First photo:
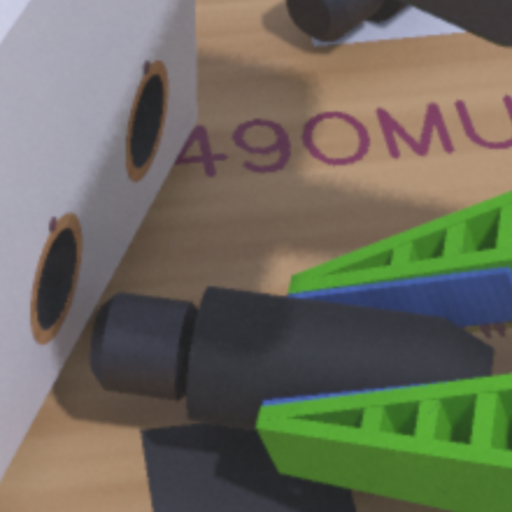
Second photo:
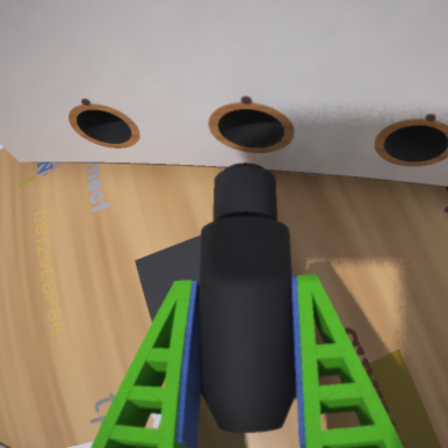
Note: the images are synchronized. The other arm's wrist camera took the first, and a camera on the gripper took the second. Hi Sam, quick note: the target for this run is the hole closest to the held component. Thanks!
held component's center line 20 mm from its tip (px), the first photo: (244, 359)
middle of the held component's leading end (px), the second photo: (245, 173)
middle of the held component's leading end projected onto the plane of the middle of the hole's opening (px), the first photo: (57, 329)
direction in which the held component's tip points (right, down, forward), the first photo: [-0.98, -0.13, 0.14]
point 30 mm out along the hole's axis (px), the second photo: (229, 270)
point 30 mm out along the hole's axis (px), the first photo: (272, 329)
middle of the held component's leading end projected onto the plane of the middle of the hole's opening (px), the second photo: (248, 150)
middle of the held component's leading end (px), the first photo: (98, 339)
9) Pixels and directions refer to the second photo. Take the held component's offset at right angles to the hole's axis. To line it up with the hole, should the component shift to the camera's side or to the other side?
the camera's side
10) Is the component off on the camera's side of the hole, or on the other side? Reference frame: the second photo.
the other side
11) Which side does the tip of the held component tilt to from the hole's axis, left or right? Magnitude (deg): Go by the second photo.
7.7° left
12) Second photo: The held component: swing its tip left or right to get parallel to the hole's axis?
right
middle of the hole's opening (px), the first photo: (56, 278)
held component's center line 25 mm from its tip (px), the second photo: (246, 286)
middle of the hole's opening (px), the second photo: (251, 129)
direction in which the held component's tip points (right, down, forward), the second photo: [-0.05, -0.94, 0.34]
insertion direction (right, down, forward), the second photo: [0.09, -0.93, 0.35]
